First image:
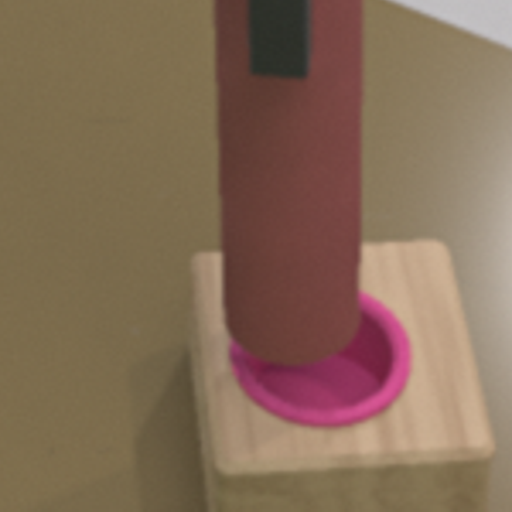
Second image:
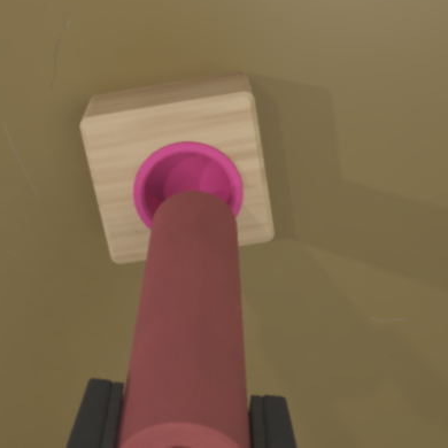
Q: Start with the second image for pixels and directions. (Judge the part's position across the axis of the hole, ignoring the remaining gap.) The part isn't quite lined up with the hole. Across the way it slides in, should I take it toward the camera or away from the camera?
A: toward
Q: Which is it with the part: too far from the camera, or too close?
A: Too far from the camera, 6.2 mm.
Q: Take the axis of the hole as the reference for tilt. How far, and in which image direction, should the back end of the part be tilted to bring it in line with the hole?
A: 2° to the right
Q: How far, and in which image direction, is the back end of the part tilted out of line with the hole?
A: 2° to the left
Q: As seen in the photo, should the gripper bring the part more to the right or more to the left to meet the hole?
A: It should bring it more to the left.
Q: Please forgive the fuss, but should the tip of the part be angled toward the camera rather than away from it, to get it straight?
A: No
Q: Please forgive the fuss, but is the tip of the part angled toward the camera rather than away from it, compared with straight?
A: Yes
